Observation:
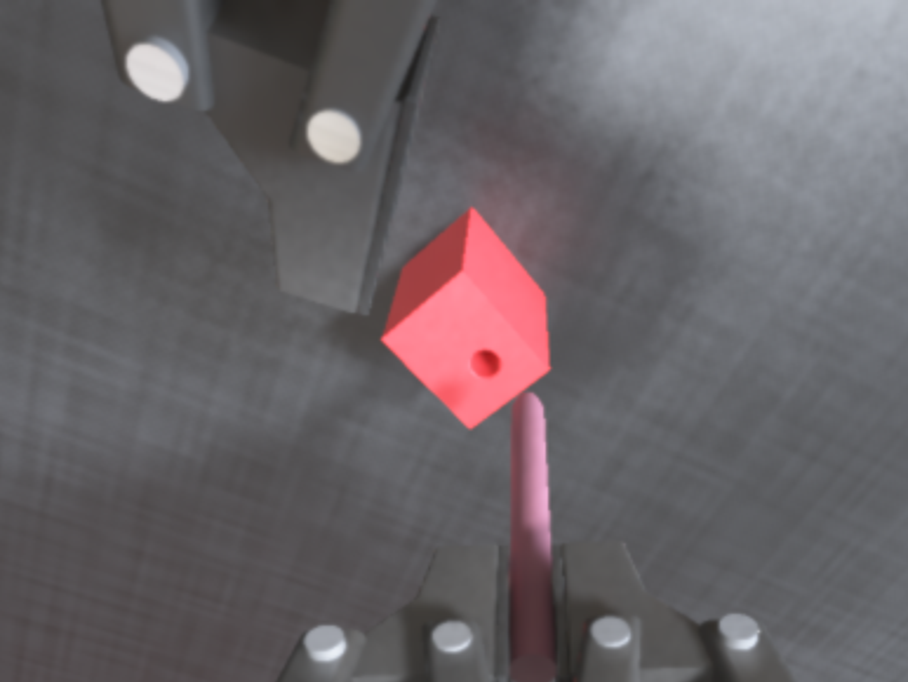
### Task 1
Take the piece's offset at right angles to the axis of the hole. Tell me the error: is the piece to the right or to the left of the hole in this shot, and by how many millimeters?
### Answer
To the right, 9.0 millimeters

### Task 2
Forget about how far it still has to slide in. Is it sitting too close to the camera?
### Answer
Yes

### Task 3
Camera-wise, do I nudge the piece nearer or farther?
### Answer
farther
